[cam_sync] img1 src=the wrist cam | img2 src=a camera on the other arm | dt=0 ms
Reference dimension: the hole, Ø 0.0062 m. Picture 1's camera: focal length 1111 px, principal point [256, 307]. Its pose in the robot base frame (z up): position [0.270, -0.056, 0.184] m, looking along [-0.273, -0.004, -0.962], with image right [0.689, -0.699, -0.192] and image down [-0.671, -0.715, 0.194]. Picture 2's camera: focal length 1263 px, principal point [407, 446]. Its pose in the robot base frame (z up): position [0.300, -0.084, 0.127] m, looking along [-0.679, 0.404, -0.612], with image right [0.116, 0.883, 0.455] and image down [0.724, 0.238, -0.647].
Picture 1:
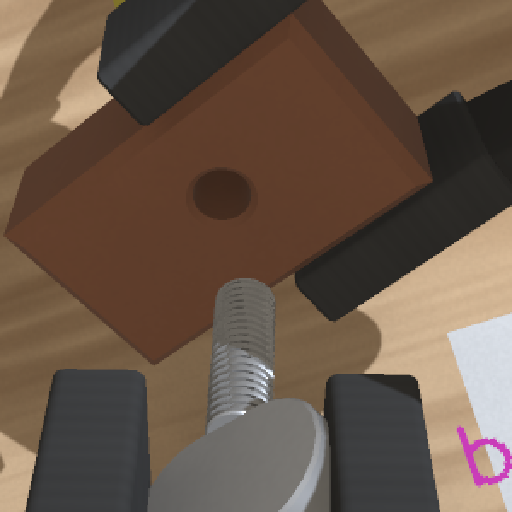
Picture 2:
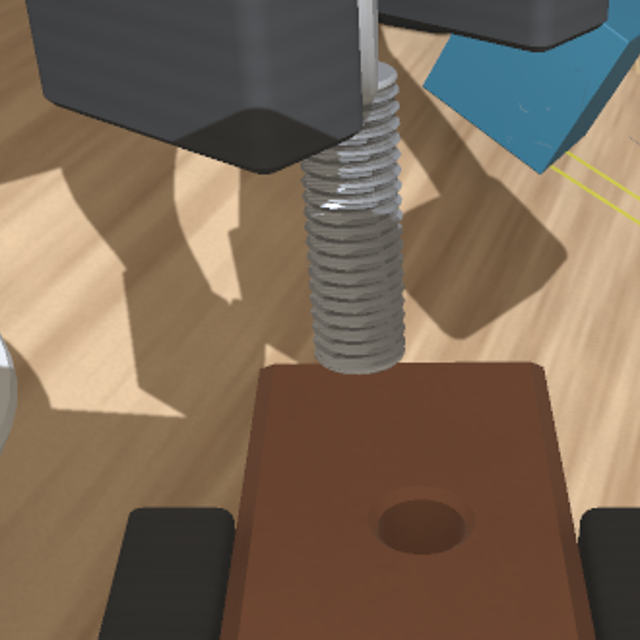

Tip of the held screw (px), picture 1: [245, 300]
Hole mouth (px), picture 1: [221, 198]
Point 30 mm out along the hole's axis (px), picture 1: [214, 386]
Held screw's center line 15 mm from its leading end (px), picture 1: [239, 410]
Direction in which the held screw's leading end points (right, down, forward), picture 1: [0.03, -0.65, 0.76]
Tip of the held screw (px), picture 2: [360, 353]
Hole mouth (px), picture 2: [421, 519]
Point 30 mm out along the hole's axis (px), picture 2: [424, 108]
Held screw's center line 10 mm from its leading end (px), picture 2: [352, 206]
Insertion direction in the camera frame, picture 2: [0.00, 0.81, 0.59]
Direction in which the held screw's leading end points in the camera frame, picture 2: [0.02, 0.84, 0.54]
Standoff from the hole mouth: 13.7 mm
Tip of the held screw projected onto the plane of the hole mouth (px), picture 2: [364, 519]
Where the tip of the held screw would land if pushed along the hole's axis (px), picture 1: [246, 223]
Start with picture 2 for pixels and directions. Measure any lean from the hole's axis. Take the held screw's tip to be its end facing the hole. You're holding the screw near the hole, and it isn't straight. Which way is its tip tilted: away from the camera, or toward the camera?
toward
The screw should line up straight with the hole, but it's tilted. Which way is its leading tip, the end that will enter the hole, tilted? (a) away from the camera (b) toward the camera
b
